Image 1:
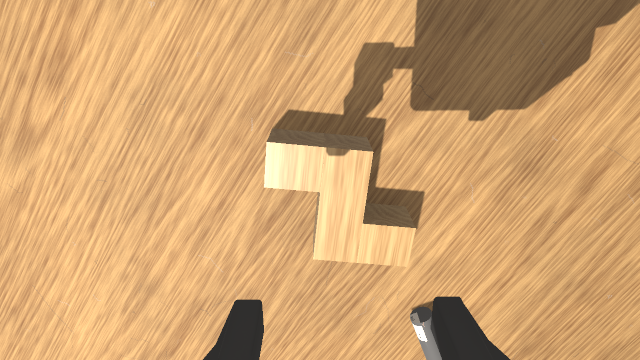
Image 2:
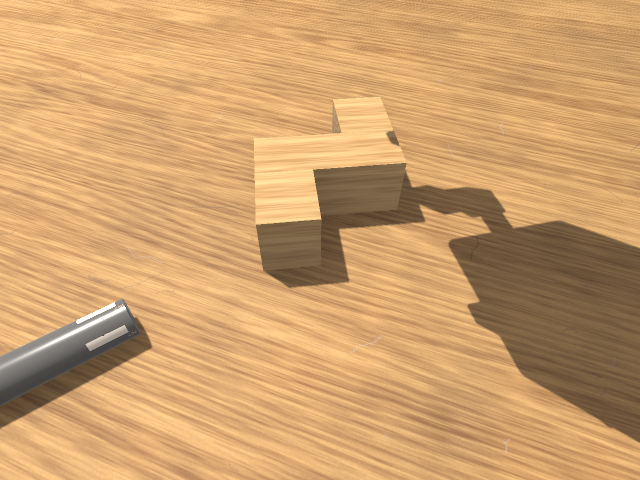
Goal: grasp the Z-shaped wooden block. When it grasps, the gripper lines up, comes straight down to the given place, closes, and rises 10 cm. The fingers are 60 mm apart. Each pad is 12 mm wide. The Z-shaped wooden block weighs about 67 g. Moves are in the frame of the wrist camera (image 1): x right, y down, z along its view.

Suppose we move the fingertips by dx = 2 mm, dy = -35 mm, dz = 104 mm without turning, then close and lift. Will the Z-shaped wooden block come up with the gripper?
Yes.
